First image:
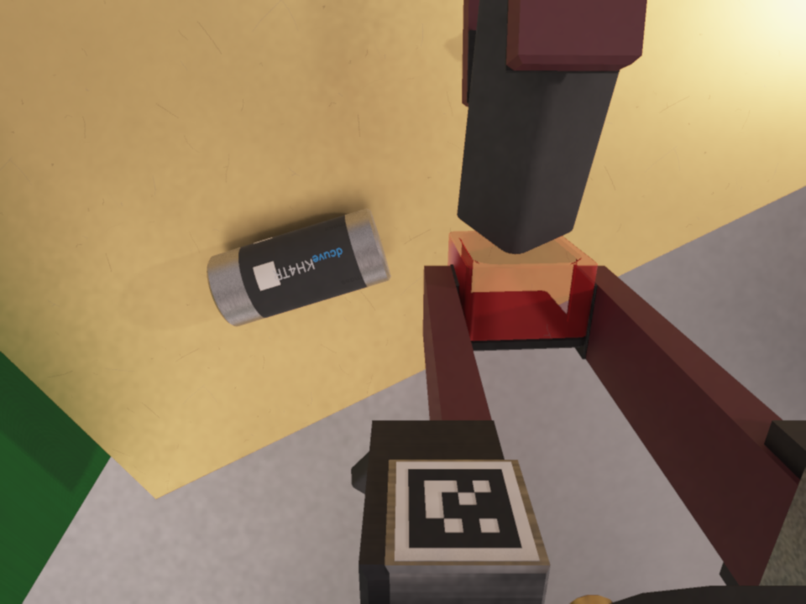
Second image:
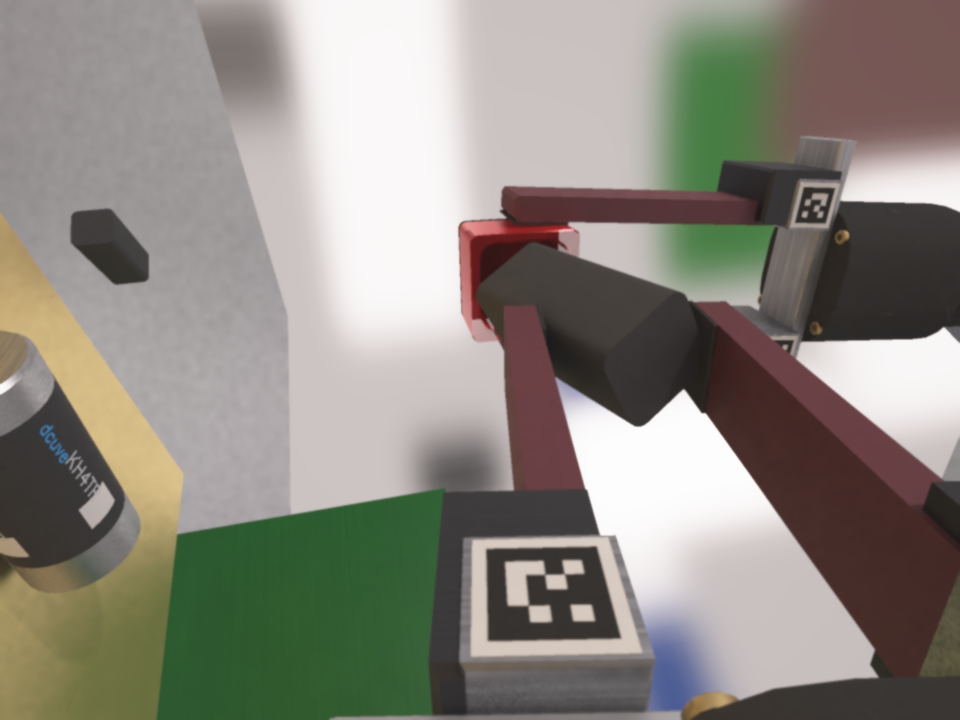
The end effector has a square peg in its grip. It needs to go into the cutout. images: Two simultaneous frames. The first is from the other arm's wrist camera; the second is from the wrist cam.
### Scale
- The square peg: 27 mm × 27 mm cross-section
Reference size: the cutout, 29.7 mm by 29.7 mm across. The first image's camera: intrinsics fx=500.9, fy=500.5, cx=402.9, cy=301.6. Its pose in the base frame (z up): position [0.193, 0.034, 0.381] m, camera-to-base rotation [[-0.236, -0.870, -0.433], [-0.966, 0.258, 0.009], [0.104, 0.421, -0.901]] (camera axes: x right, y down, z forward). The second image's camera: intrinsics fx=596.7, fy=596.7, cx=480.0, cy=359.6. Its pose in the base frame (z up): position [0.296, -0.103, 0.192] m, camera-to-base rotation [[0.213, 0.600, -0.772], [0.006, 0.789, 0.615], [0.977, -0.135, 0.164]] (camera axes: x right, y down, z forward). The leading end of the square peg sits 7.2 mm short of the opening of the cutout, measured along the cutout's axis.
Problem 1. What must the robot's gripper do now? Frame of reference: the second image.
Tilt the square peg's tail end 18.6 deg to the left, pivoting on its tip. Roll it 30.3 deg clockwise, as seen from its tail end. Move the square peg 2.7 mm to the right. Then slide it straight in.

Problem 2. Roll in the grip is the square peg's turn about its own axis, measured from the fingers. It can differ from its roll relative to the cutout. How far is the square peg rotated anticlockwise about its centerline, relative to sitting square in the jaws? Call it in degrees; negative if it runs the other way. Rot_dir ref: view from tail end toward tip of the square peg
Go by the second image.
+30.2
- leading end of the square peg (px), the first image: [514, 220]
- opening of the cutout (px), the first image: [516, 246]
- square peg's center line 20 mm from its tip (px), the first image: [526, 157]
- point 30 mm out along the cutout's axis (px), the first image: [526, 141]
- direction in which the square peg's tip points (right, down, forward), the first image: [-0.02, 0.74, 0.67]
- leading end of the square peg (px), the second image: [522, 296]
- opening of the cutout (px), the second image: [525, 287]
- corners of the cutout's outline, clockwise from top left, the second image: [480, 245], [570, 239], [567, 326], [482, 333]
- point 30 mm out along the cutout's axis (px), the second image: [552, 317]
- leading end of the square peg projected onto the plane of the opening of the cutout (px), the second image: [517, 289]
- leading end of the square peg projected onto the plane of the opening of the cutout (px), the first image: [512, 243]

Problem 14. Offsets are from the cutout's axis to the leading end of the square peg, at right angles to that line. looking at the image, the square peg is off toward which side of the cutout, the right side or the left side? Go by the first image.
the left side

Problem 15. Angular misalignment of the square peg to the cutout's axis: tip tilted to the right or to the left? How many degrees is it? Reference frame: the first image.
left, 5.1 deg

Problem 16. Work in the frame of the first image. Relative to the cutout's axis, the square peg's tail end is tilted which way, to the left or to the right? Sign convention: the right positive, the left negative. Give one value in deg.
+5.1
